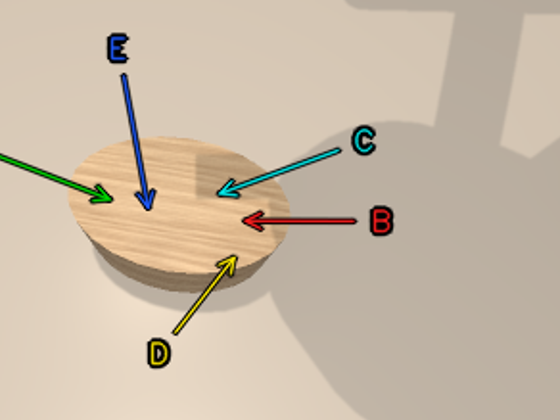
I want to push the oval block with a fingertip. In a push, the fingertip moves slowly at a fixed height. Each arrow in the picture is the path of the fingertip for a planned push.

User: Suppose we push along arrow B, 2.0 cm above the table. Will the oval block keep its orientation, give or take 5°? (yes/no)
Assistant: yes
